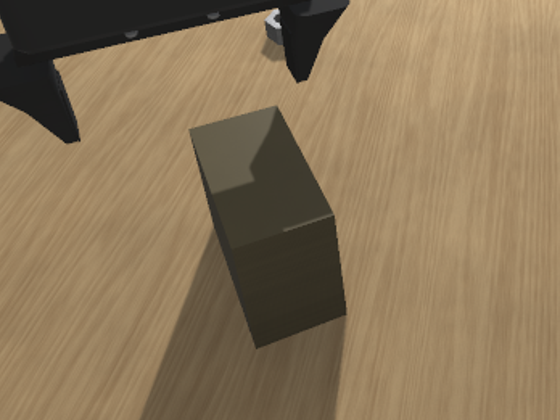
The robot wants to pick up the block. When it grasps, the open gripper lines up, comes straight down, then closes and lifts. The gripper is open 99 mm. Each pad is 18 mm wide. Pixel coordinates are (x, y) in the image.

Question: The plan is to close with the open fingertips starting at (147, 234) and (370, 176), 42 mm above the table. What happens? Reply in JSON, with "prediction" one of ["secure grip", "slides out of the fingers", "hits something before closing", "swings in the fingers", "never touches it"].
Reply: {"prediction": "secure grip"}
